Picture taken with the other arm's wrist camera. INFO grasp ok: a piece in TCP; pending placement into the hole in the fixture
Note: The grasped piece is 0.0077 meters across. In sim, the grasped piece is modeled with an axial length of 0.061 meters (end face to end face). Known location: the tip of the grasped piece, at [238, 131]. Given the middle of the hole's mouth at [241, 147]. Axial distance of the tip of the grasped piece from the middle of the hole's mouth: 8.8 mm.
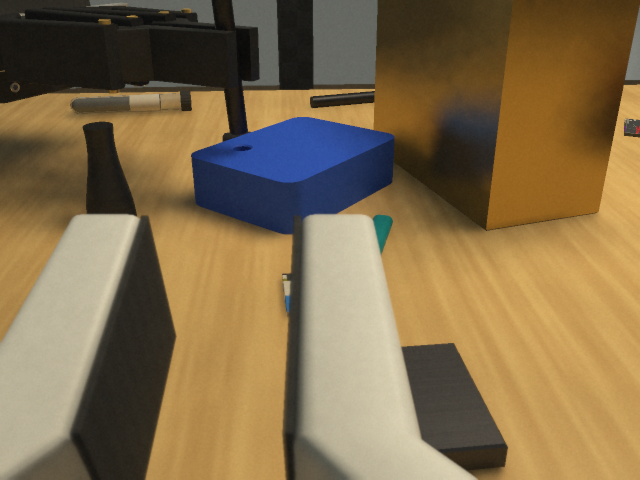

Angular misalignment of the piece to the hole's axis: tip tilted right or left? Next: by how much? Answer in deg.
Right, 3.7 degrees
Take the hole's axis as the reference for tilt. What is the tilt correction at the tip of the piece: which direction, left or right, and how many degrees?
Left, 3.7°
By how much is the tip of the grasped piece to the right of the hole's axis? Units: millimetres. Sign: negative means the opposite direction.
-0.8
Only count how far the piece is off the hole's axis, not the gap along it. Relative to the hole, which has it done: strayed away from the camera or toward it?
toward
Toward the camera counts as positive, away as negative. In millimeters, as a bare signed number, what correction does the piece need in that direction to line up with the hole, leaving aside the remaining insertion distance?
-5.0
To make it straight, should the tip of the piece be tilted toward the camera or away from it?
The tip should be tilted 5.4° toward the camera.
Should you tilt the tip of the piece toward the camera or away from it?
toward
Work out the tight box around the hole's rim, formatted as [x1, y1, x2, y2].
[232, 144, 251, 150]
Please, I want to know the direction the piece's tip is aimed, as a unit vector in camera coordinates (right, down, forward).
[0.05, 0.85, 0.52]
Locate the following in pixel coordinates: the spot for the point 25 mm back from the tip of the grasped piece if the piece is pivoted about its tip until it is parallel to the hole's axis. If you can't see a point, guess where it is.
[235, 71]
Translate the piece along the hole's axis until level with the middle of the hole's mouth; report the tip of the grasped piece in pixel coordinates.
[240, 151]
